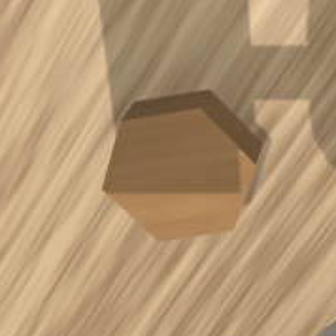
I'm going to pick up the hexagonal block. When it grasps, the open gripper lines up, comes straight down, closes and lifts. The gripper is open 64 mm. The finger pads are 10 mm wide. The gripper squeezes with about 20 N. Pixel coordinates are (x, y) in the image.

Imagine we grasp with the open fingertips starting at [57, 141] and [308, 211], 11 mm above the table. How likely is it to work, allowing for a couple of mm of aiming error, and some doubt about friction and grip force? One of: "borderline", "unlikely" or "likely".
borderline
